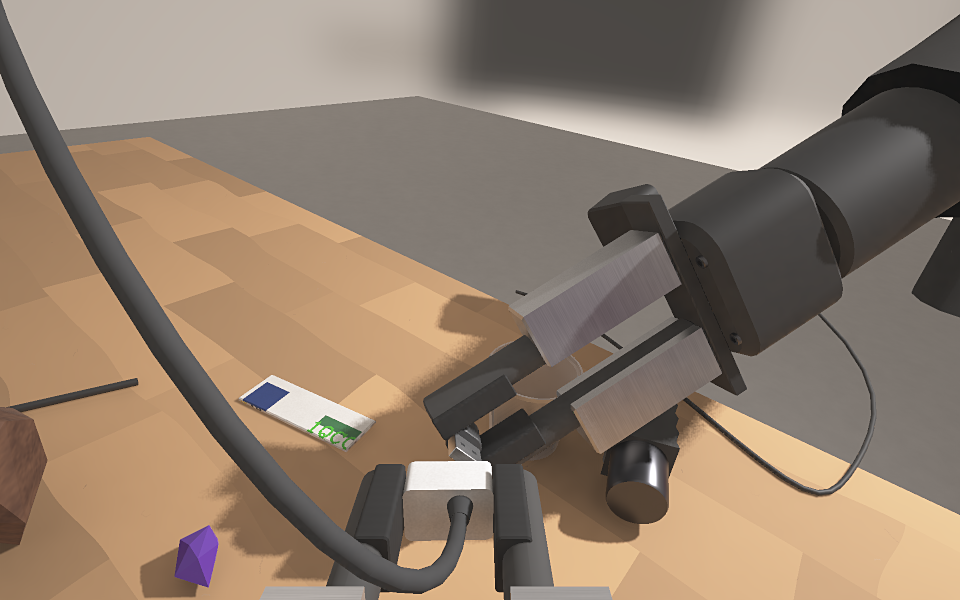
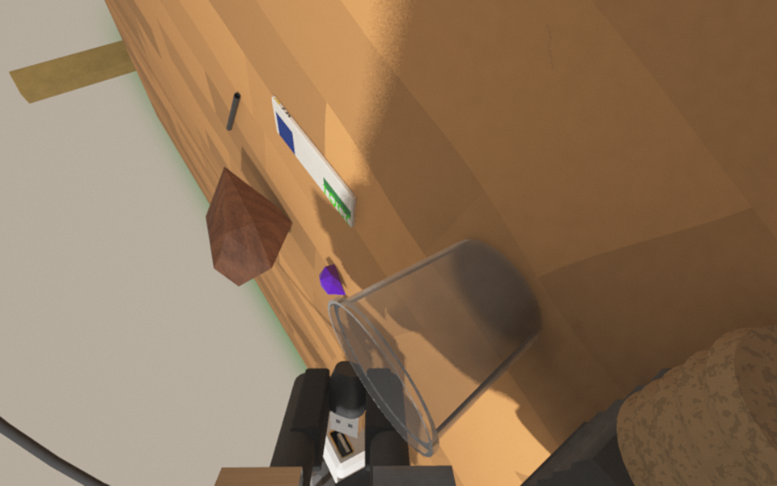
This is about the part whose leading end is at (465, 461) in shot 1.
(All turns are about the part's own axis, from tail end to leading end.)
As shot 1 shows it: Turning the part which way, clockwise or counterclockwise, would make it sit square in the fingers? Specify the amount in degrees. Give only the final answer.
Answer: 21 deg clockwise

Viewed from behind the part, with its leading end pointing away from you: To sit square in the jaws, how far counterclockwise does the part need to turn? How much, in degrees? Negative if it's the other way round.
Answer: +21

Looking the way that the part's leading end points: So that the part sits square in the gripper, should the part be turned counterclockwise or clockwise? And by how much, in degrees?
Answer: 21 deg counterclockwise

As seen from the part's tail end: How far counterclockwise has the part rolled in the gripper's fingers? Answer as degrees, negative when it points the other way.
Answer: -21
